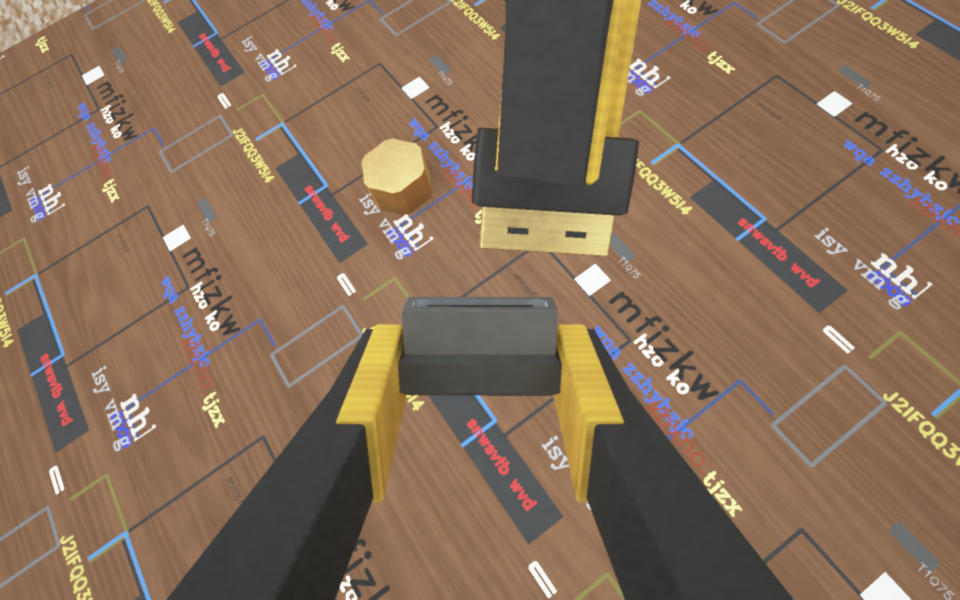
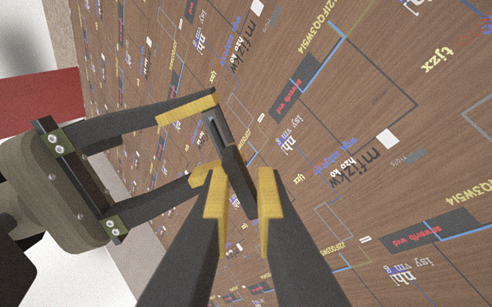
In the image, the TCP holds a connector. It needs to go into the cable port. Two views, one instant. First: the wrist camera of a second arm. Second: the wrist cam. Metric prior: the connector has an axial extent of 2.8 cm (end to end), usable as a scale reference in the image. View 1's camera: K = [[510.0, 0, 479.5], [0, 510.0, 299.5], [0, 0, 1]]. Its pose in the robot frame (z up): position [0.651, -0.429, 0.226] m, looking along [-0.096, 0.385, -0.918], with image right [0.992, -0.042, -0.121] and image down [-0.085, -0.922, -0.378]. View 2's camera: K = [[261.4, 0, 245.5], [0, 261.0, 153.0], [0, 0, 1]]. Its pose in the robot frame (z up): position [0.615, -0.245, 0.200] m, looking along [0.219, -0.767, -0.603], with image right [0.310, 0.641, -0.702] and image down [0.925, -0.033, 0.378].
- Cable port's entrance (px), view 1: [480, 303]
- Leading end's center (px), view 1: [543, 249]
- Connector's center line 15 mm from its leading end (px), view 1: [550, 191]
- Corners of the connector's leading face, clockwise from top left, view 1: [479, 243], [604, 251], [608, 256], [479, 248]
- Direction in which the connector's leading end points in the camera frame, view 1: [-0.07, 0.92, 0.39]
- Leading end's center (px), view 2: [242, 165]
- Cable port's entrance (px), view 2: [219, 141]
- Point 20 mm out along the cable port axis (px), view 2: [216, 152]
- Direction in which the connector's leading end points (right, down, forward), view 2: [-0.01, -0.41, 0.91]
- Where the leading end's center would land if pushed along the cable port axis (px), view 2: [242, 159]
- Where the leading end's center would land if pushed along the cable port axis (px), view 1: [541, 290]
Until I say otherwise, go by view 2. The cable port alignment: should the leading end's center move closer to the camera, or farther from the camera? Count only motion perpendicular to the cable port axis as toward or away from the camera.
Closer
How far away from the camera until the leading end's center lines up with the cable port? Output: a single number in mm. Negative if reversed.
-9.9
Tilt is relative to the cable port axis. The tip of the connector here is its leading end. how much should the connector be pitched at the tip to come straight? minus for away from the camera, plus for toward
-4.3°
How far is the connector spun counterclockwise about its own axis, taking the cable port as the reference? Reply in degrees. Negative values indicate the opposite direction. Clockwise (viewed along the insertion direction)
0.9
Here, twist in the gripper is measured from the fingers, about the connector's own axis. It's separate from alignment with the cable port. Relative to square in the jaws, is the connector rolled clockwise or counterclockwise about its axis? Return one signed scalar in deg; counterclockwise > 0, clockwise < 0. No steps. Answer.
22.4
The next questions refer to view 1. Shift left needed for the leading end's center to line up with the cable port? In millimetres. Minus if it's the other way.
15.6
